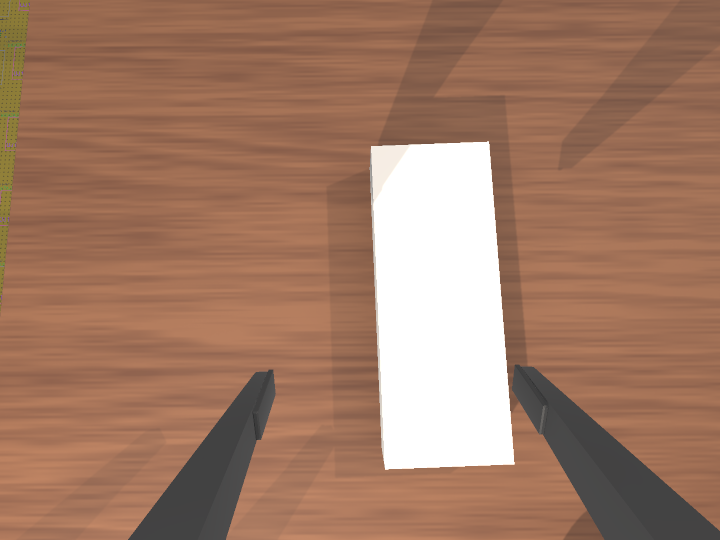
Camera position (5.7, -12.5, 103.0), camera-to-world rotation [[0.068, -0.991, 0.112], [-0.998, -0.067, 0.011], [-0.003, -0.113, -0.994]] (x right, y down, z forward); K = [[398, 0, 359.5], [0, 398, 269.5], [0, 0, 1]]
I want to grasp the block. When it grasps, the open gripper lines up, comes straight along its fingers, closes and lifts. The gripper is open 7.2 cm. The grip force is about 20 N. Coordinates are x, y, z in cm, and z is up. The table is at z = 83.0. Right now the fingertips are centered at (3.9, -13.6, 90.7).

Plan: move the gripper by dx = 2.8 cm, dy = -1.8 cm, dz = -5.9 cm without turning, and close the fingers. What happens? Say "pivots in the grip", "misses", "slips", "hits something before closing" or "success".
success

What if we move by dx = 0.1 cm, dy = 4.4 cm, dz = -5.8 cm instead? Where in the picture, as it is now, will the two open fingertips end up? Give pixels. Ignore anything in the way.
(205, 349) and (366, 346)

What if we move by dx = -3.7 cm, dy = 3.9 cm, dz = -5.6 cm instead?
(205, 440) and (372, 437)

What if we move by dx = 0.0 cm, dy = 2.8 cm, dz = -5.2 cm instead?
(236, 357) and (402, 353)

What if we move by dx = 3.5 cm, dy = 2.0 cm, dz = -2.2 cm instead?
(242, 271) and (438, 267)

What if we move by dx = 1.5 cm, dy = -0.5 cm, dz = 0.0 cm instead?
(296, 332) and (531, 328)

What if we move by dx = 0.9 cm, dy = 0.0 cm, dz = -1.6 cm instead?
(287, 347) and (496, 343)

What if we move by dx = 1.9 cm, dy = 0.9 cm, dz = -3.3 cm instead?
(273, 315) and (457, 311)

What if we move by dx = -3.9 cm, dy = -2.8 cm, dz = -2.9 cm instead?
(358, 484) and (556, 480)
